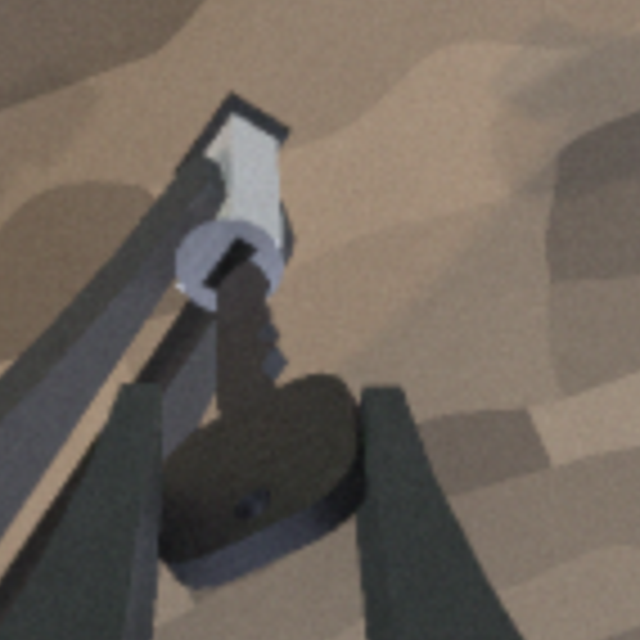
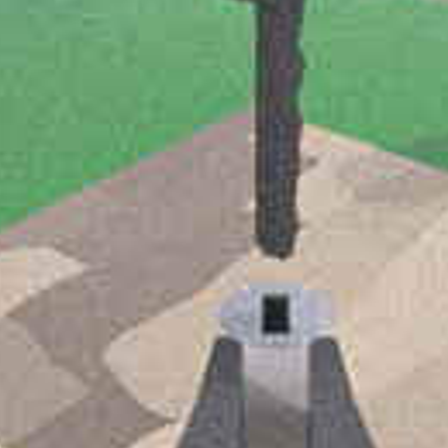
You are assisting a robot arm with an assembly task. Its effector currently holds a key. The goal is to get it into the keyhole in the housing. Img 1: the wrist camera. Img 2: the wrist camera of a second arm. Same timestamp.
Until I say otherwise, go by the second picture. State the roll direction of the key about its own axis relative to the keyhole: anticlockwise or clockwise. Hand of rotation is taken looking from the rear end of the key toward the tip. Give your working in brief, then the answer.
Across its tip, its midline runs from [269, 251] to [289, 256]
Matched to the keyhole, that would run from [268, 254] to [290, 254]
So it's rolled about 26° clockwise
Answer: clockwise

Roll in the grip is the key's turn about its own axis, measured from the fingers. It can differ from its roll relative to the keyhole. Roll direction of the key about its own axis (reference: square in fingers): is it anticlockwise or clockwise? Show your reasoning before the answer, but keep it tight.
Across its tip, its midline runs from [269, 251] to [289, 256]
Square in the fingers, that would run from [273, 249] to [285, 258]
So it's rolled about 30° anticlockwise
Answer: anticlockwise

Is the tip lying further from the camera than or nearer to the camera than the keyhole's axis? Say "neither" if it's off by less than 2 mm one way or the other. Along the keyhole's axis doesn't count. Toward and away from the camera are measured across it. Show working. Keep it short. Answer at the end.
The second picture: tip at [279, 254], keyhole at [275, 314]
The first picture: tip at [247, 272], keyhole at [229, 266]
Let g be the gap along the axis, d the offset away from the second picture's camera, and s the offset to the right in the second picture
s ≈ 0.5 mm
In the second picture it looks 7.0 mm out along the axis: 0.83 g + 0.56 d = 7.0
In the first picture it looks 0.7 mm out along the axis: 0.47 g - 0.74 d + 0.48 s = 0.7
Solving: g = 6.2 mm, d = 3.3 mm
Answer: further

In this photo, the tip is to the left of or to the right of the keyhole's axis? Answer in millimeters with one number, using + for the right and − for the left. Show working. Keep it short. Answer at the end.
Tip at [279, 254], keyhole at [275, 314]
Gap along the axis ≈ 6.2 mm
Pushed straight in, it lands at [279, 298]
Its miss has a component of 3.9 px to the right
Scale that way ≈ 8.44 px/mm
Offset = 3.9 / 8.44 = 0.5 mm
Answer: +0.5

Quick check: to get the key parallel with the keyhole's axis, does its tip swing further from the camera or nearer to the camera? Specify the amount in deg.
further, 2 degrees
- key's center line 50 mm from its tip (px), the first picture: [262, 523]
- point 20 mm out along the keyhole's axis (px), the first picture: [228, 350]
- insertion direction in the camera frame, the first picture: [-0.03, -0.45, 0.89]
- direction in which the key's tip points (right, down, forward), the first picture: [-0.05, -0.43, 0.90]
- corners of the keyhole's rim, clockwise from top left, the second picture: [261, 295], [289, 295], [290, 334], [260, 334]
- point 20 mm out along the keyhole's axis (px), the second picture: [275, 161]
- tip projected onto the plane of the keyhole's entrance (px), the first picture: [247, 248]
